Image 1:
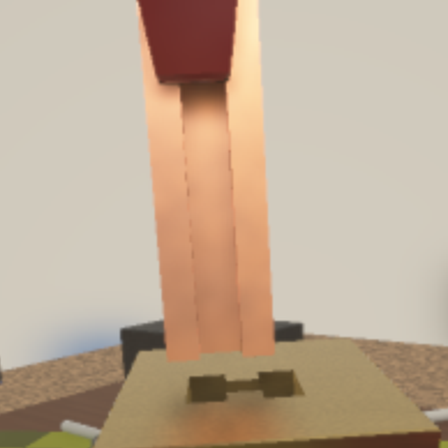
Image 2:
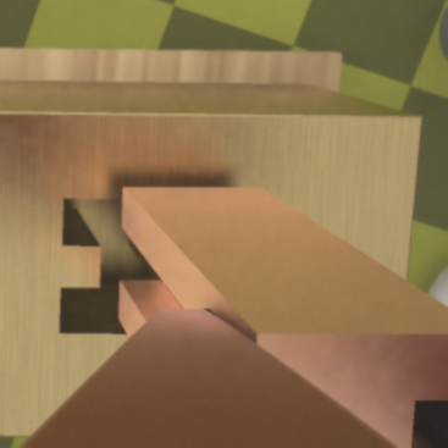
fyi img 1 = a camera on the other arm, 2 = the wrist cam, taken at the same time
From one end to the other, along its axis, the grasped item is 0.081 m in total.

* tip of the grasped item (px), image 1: (220, 348)
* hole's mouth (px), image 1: (243, 385)
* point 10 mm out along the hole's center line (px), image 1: (240, 345)
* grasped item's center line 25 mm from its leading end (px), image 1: (213, 249)
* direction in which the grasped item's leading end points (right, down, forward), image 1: [0.05, 0.97, 0.24]
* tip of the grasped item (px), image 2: (188, 253)
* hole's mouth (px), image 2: (131, 267)
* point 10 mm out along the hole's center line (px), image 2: (141, 282)
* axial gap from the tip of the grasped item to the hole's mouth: 7.9 mm
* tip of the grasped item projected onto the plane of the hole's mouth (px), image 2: (178, 243)
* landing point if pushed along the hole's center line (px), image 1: (222, 378)
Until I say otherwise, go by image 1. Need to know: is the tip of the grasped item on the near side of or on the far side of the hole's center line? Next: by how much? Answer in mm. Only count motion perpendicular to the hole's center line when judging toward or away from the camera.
9.2 mm to the far side
